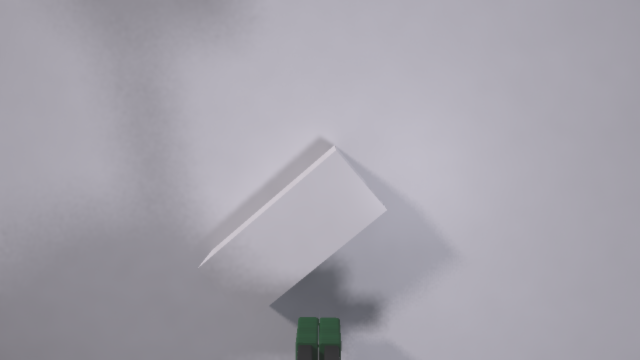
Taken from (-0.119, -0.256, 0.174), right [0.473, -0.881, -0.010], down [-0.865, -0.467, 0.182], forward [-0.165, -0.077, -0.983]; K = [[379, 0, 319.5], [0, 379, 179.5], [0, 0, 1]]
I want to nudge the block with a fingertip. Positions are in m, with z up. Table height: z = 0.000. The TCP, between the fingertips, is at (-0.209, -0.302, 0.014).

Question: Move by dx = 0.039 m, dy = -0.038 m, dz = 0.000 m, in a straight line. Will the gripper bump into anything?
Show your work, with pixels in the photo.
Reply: Path of the gripper's tip: (318, 330) to (434, 298)
Height above the table: 0.014 m to 0.014 m
Nothing is in the way.
Answer: No

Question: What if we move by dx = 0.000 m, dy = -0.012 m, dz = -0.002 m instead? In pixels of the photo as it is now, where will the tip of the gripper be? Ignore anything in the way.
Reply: (341, 339)
